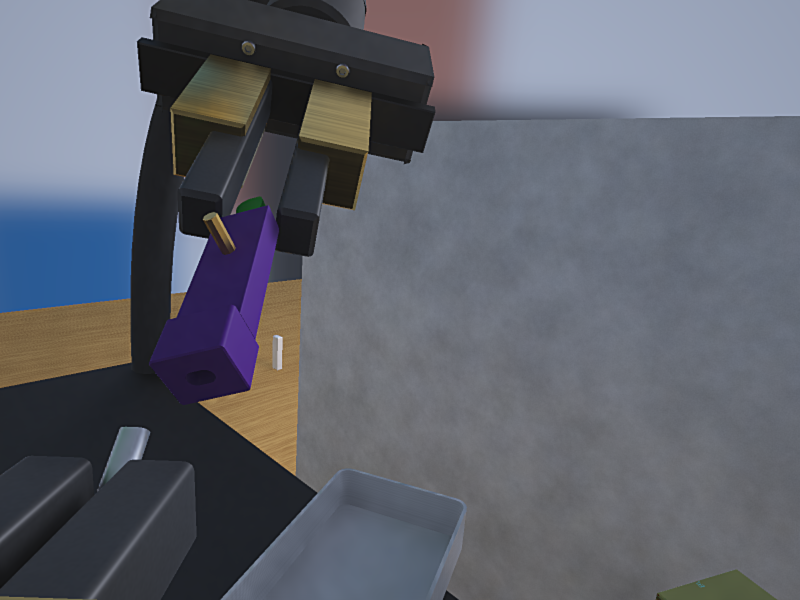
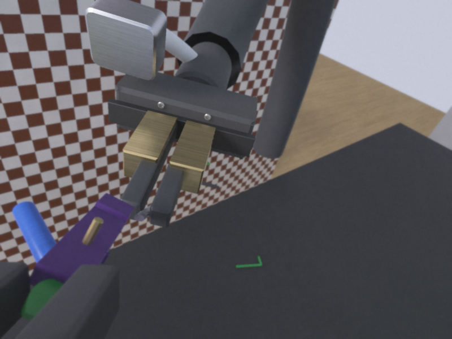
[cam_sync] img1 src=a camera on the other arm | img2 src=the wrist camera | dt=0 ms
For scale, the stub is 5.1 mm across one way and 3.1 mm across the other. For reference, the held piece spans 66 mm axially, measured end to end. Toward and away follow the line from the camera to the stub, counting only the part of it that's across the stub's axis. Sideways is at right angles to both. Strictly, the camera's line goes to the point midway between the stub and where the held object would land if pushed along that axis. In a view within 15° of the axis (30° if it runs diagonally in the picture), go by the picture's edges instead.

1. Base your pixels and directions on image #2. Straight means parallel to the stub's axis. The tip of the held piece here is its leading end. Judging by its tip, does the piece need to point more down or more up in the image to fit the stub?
down
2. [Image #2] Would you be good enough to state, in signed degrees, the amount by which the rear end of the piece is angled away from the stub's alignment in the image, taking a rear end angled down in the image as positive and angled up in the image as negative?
+12°
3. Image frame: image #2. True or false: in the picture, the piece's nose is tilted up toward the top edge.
True
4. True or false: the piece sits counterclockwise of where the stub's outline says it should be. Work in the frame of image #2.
False.
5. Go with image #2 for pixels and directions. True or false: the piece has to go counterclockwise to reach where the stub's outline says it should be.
True.
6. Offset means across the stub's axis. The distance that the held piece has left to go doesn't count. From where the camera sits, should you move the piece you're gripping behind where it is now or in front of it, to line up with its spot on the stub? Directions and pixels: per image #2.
In front
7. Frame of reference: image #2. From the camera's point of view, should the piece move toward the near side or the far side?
Toward the near side.
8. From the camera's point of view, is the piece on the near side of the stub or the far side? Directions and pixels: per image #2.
The far side.
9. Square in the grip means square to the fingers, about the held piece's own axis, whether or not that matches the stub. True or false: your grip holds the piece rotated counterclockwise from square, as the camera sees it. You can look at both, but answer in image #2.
False
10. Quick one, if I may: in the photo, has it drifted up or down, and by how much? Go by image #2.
Up, 8.8 mm
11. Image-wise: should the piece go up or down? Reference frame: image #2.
Down
